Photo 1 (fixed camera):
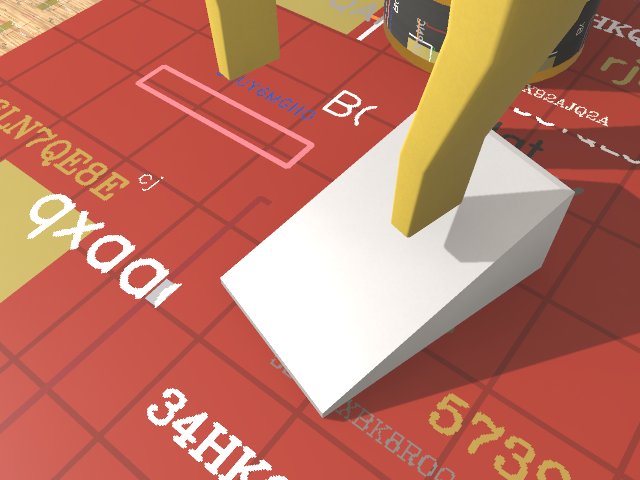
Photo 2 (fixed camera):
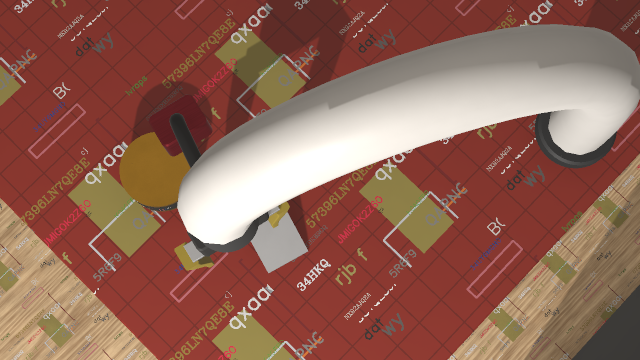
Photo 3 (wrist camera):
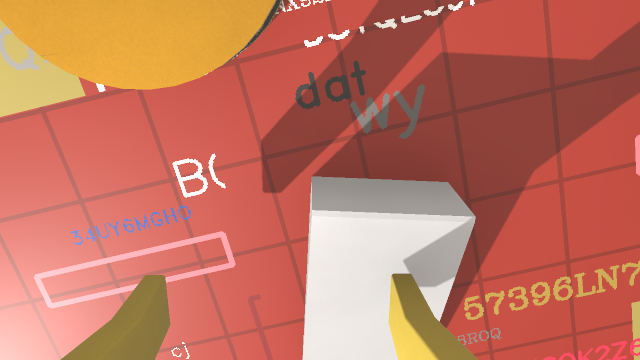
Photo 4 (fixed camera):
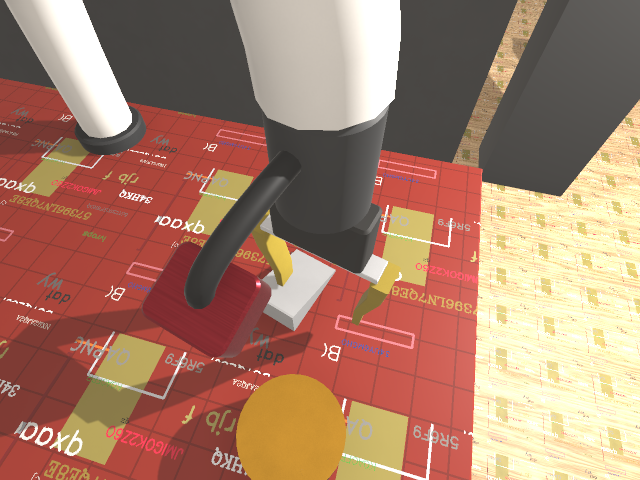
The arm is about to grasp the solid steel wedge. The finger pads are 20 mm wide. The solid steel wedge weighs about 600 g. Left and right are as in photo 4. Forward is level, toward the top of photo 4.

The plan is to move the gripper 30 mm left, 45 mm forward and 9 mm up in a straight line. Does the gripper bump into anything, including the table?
No.
